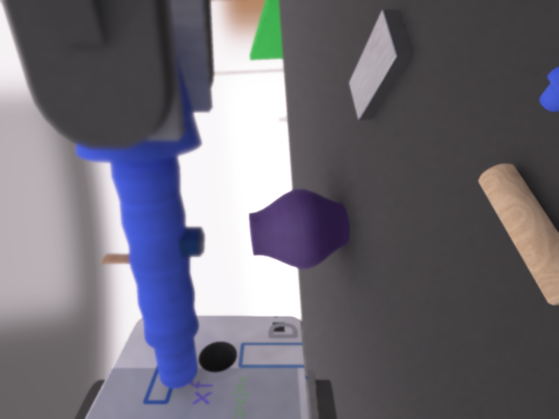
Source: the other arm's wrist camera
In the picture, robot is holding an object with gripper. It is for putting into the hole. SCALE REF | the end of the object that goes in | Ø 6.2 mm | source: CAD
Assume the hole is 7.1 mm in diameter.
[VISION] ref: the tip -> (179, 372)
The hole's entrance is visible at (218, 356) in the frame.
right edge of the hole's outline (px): (236, 351)
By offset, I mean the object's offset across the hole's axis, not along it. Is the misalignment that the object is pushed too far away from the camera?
No
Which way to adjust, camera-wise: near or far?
Far.
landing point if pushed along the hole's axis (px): (180, 381)
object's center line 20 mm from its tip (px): (163, 274)
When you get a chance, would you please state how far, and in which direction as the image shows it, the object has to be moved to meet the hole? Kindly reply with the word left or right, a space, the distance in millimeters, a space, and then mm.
right 6.9 mm
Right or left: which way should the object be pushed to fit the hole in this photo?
It should be pushed to the right.
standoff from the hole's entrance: 2.1 mm
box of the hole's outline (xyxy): [198, 341, 237, 372]
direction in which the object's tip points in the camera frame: [0.00, 0.91, 0.41]
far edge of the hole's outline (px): (215, 342)
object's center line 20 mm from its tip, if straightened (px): (163, 274)
